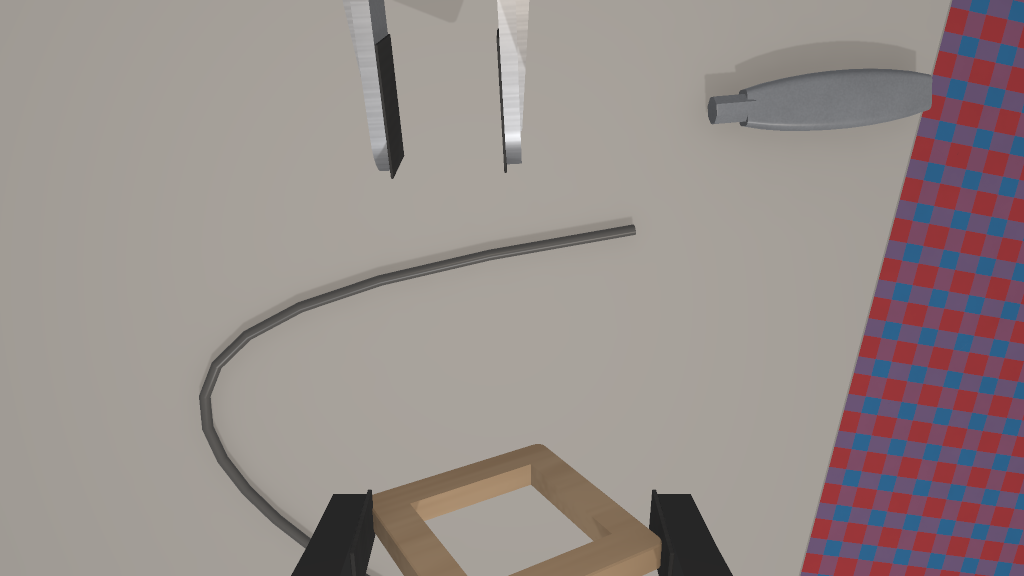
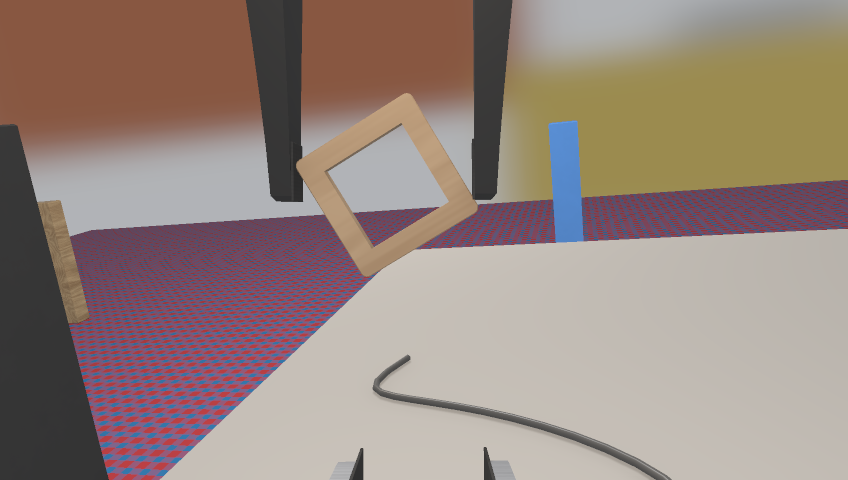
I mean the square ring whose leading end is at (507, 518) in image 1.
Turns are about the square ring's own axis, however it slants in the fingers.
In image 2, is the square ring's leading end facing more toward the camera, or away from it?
Toward
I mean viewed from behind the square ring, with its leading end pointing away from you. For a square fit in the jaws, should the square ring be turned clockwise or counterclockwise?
Counterclockwise
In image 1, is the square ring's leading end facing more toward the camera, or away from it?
Toward
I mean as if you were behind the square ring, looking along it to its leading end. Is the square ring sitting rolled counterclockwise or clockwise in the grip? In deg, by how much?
Clockwise, 31°
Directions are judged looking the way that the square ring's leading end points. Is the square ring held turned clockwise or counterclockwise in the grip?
Clockwise
